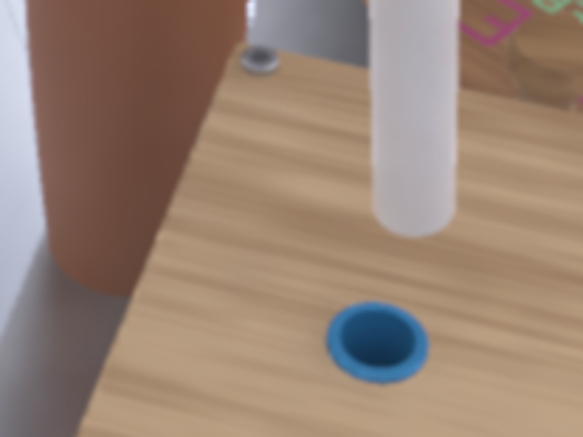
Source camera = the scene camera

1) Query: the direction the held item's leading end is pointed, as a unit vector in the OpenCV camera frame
[0.12, 0.73, 0.67]
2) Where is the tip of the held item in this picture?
[413, 206]
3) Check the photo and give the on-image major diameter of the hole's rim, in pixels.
78
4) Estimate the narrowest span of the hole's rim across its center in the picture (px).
58
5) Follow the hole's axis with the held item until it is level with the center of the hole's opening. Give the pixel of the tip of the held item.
[392, 352]
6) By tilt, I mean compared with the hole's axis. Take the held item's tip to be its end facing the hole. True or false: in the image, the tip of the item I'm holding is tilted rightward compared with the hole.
True
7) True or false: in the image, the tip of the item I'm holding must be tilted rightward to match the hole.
False
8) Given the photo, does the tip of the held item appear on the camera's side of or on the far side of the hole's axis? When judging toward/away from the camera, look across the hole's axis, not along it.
camera's side
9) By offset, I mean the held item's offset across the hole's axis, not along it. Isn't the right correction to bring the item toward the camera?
No
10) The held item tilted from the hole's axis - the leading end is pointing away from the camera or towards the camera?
away
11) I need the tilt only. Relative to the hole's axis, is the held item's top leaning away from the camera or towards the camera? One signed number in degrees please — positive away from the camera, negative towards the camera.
-4
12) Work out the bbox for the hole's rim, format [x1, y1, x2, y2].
[339, 309, 416, 368]
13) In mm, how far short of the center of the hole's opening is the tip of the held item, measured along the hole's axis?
31.0 mm
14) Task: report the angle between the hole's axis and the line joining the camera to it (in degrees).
41
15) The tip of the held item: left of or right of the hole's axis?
right
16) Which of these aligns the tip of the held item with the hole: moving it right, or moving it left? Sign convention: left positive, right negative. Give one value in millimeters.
2.4
